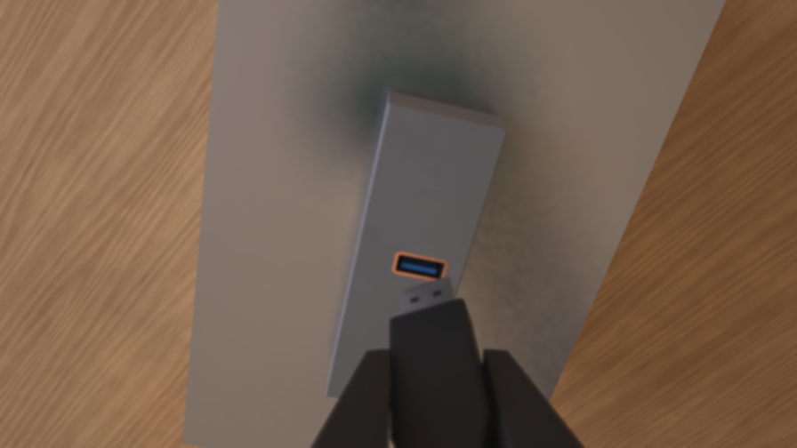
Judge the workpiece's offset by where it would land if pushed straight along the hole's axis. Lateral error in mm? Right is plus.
1.5 mm
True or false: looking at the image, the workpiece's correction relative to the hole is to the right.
False
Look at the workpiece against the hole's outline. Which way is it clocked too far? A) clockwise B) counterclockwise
B
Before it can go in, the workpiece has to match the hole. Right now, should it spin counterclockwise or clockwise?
clockwise
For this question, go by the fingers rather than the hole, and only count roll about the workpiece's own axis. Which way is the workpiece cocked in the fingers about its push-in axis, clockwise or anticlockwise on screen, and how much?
anticlockwise, 19°
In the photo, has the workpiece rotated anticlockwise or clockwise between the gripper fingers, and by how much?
It has rotated 19° anticlockwise between the fingers.
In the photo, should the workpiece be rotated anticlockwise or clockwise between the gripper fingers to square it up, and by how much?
It should be rotated 19° clockwise between the fingers.
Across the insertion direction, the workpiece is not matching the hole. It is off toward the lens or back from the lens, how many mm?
Toward the lens, 5.4 mm.
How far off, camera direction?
5.4 mm too close to the camera.
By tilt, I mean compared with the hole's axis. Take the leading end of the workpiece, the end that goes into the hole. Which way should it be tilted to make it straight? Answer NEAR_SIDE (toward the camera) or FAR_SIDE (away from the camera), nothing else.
FAR_SIDE
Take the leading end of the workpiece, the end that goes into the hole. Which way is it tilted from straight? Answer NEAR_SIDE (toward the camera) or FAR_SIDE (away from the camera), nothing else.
NEAR_SIDE
